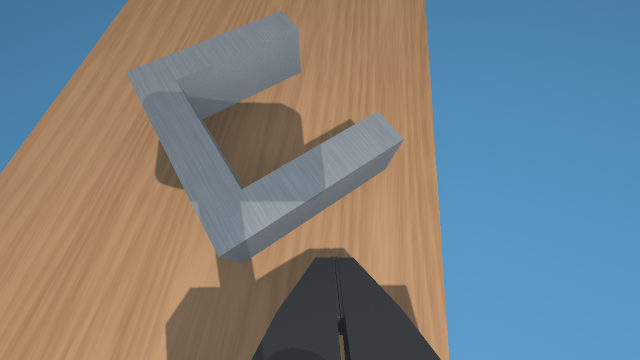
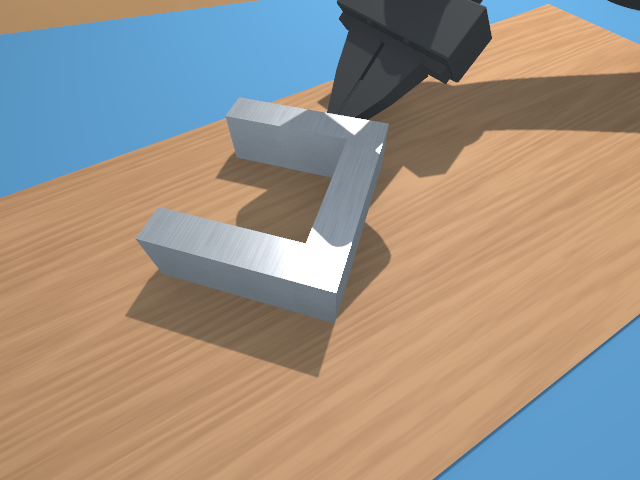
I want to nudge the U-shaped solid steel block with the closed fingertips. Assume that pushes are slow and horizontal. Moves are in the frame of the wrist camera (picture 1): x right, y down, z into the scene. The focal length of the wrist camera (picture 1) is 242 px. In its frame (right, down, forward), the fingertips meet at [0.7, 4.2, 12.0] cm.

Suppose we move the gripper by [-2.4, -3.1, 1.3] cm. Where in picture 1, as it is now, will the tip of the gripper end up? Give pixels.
[288, 199]

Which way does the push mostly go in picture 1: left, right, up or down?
up

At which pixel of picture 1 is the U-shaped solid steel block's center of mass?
[246, 132]

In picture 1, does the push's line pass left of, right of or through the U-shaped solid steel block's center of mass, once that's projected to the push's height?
Through it

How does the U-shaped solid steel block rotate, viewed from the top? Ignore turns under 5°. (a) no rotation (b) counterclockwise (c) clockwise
a
